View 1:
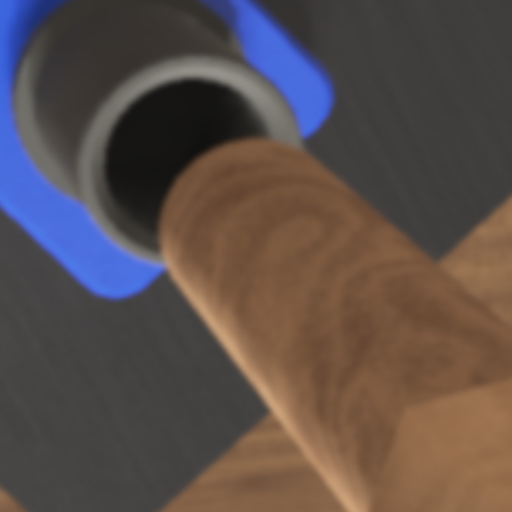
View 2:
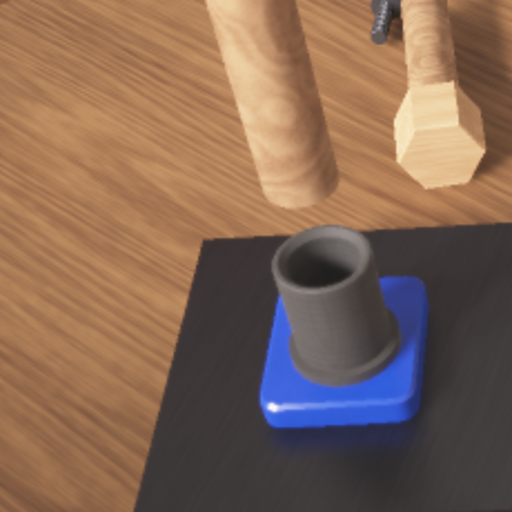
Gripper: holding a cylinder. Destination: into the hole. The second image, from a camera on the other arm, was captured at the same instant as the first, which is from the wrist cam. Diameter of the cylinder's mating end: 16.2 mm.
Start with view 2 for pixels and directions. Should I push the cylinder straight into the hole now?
Yes. It's lined up and straight, so push it straight in.
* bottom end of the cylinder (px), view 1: (251, 227)
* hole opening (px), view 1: (191, 162)
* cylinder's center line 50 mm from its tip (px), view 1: (471, 460)
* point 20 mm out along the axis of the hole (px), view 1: (248, 223)
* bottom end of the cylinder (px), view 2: (301, 182)
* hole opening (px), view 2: (322, 257)
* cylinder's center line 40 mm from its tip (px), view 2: (257, 22)
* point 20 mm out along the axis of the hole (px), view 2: (303, 188)
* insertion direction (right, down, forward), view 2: [0.05, 0.68, 0.73]
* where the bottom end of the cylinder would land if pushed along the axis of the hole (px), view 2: (321, 256)
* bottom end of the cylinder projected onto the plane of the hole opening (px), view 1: (190, 162)
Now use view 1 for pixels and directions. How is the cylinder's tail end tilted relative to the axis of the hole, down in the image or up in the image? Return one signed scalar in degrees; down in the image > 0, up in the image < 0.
0
